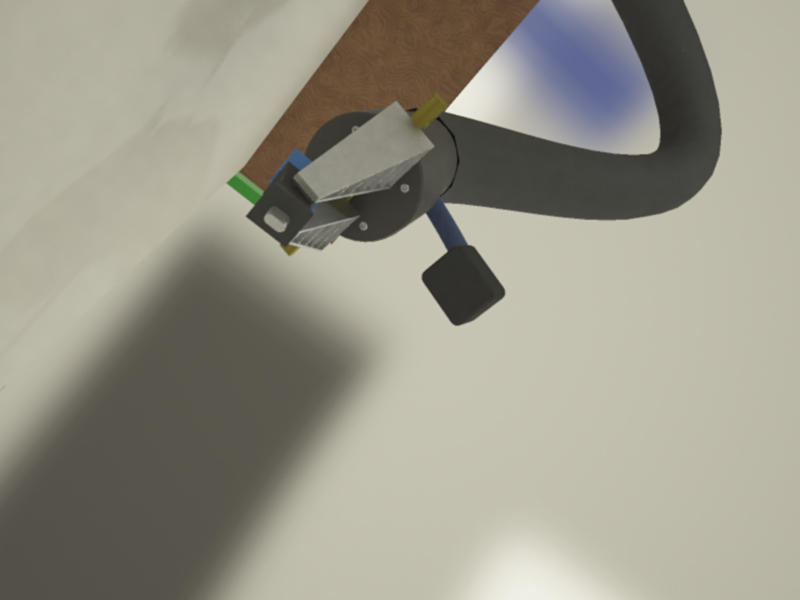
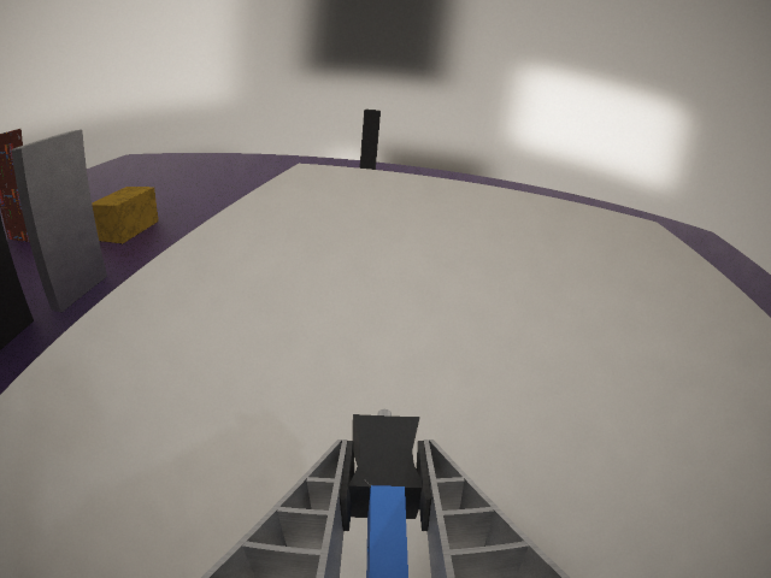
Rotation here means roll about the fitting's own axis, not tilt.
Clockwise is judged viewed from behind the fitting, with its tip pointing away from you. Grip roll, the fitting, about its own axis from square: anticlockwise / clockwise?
Clockwise
